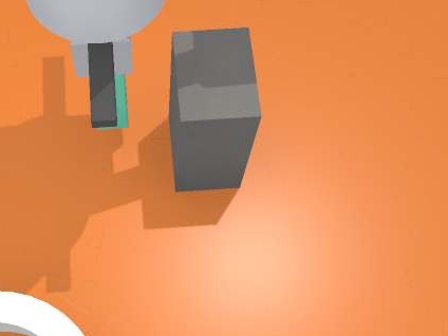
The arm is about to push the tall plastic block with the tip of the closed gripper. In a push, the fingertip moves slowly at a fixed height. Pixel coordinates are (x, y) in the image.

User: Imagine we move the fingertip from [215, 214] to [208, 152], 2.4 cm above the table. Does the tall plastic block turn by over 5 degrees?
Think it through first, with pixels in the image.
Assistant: In the image, it goes mostly up.
The center of mass is at [208, 116]. Projected to the push's height, it's at [206, 132].
The push's line passes through the center of mass.
Pushing up, through the center of mass, slides it with almost no turn.
Answer: No.
